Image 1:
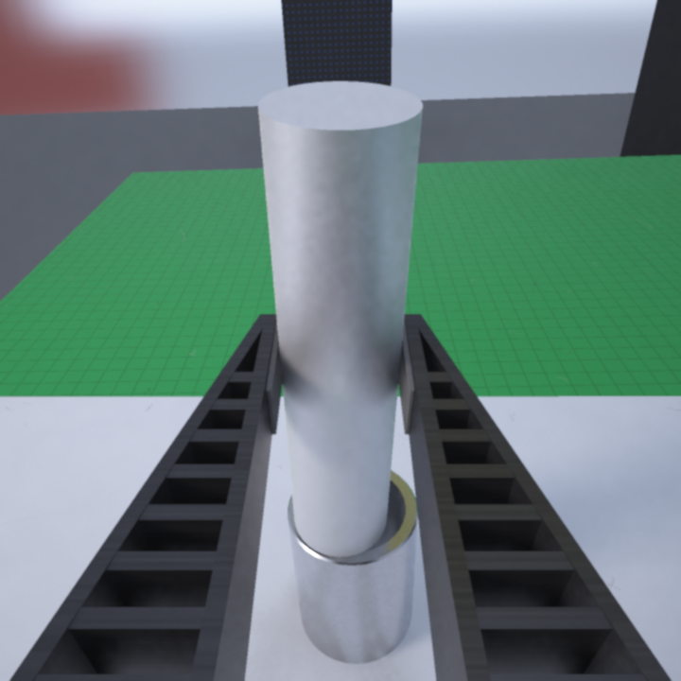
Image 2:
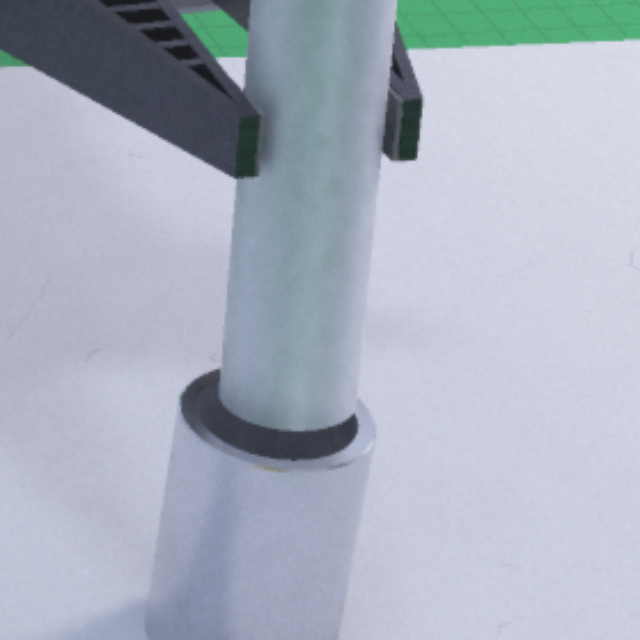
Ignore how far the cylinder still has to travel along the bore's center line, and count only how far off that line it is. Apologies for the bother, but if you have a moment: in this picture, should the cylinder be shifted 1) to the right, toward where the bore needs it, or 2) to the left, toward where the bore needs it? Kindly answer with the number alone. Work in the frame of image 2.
2

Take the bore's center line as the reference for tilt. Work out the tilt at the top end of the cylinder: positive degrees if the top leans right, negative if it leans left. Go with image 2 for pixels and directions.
-4.0°

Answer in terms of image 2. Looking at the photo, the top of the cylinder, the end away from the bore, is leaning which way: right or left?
left

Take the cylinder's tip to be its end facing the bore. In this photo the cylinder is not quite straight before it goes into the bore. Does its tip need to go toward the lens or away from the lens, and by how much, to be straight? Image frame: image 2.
Away from the lens, 3.3°

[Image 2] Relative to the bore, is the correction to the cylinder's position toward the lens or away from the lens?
Toward the lens
